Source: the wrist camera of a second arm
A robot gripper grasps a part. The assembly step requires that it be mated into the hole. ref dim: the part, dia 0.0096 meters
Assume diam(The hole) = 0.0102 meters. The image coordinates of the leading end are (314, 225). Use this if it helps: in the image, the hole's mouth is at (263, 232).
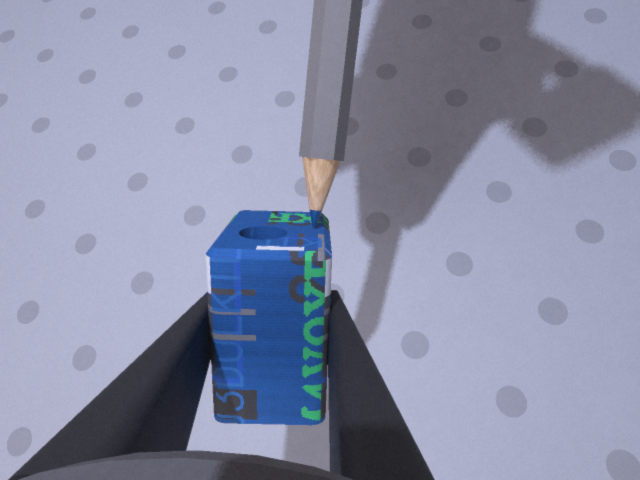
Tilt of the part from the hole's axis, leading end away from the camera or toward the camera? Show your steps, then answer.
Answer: Leading end at (314, 225)
30 mm back along its center line: (329, 82)
If it were straight, that would be at (318, 80)
The difference has a component of 1.3 px away from the camera
At about 0.47 px/mm, that's 1.3 / 0.47 = 2.8 mm
Its back end leans asin(2.8 / 30) = 5° that way, so its leading end points toward the camera
Answer: toward
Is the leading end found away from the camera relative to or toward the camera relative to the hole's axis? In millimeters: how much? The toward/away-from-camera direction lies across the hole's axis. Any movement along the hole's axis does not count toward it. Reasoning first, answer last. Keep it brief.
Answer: Leading end at (314, 225), hole at (263, 232)
Gap along the axis ≈ 0.7 mm
Pushed straight in, it lands at (314, 228)
Its miss has a component of 4.3 px away from the camera
Scale that way ≈ 1.28 px/mm
Offset = 4.3 / 1.28 = 3.4 mm
Answer: 3.4 mm away
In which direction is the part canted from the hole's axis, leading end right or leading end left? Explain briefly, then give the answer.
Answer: Leading end at (314, 225)
30 mm back along its center line: (329, 82)
If it were straight, that would be at (318, 80)
The difference has a component of 12.4 px right
At about 4.94 px/mm, that's 12.4 / 4.94 = 2.5 mm
Its back end leans asin(2.5 / 30) = 5° that way, so its leading end points left
Answer: left
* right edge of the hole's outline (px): (287, 232)
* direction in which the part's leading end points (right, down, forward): [-0.11, 0.97, 0.20]
